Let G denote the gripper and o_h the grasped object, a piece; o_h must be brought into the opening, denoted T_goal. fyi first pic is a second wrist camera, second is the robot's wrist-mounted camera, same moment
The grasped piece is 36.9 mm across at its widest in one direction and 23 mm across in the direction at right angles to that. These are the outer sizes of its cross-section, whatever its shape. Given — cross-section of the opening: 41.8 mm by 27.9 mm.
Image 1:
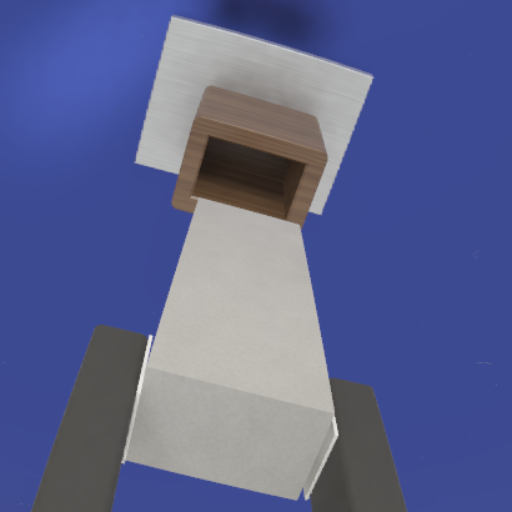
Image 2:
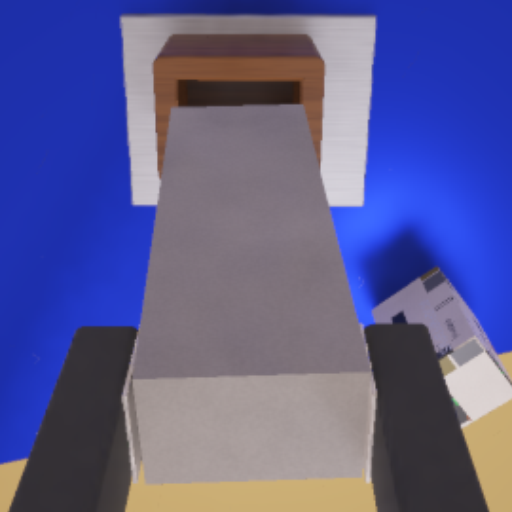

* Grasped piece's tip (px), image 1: (240,240)
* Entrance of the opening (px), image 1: (248,180)
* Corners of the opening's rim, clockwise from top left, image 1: (208,137), (306,165), (285,222), (191,196)
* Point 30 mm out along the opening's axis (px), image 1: (246,209)
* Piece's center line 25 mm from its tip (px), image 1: (239,265)
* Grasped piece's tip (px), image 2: (238,144)
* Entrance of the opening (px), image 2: (239,122)
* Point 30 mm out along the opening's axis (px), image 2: (238,144)
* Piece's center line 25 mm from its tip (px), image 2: (240,181)
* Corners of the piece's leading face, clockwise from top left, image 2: (171,107), (303,104), (301,179), (176,183)
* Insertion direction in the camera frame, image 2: [0.00, -0.44, 0.90]
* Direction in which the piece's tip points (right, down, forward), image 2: [-0.03, -0.56, 0.83]
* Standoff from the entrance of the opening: 47.4 mm
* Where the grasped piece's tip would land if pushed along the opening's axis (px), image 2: (239,108)
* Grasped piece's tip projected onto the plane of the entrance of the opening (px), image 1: (244,190)

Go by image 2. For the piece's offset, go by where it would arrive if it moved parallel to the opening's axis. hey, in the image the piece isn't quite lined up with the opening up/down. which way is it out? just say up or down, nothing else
up

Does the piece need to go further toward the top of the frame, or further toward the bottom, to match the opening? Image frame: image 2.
Further toward the bottom

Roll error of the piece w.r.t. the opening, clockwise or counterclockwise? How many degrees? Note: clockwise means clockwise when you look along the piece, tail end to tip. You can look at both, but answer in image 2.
Counterclockwise, 1°

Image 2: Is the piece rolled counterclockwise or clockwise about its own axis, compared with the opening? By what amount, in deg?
Counterclockwise, 1°

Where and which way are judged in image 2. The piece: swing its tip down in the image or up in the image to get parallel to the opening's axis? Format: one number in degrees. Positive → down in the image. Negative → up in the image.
8

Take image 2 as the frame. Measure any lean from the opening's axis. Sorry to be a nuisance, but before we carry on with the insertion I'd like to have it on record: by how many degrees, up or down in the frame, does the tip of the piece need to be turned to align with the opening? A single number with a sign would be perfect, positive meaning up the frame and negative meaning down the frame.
-8°

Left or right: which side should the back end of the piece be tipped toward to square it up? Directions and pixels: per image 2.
Left

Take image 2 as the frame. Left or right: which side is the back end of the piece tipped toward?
Right
